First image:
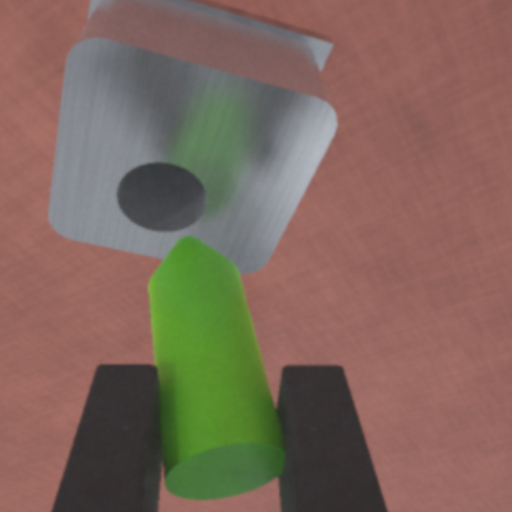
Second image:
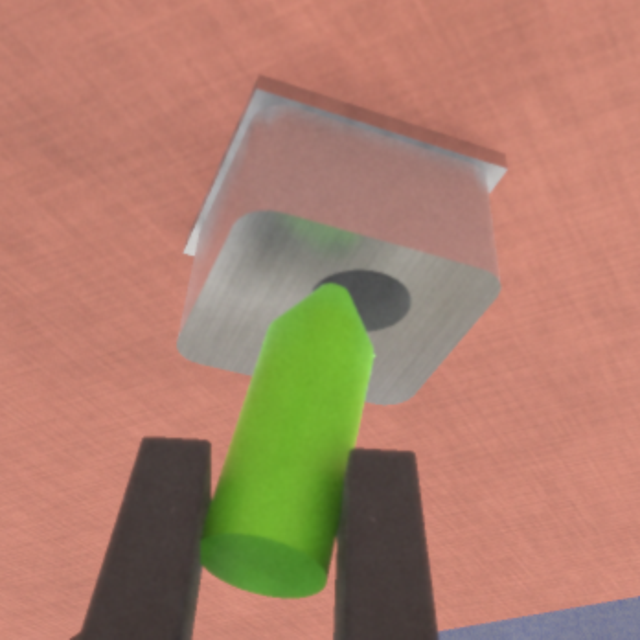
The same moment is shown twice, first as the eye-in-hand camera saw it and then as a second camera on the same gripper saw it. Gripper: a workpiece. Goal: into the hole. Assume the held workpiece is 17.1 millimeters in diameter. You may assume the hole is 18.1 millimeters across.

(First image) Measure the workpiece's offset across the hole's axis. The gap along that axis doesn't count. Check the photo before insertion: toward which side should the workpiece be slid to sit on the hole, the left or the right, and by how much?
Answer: The left, 6.2 mm
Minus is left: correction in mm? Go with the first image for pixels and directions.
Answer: -6.2 mm
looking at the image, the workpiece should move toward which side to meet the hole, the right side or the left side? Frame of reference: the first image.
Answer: the left side
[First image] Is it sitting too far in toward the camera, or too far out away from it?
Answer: Too far out away from it
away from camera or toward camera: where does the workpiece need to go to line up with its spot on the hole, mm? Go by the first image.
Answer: toward camera, 7.4 mm
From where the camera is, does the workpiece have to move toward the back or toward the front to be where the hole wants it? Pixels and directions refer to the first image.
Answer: front
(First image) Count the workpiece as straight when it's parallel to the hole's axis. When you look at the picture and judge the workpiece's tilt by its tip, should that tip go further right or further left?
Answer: The tip should go further right.
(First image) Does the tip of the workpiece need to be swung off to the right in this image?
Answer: Yes.
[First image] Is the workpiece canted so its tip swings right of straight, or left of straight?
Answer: Left
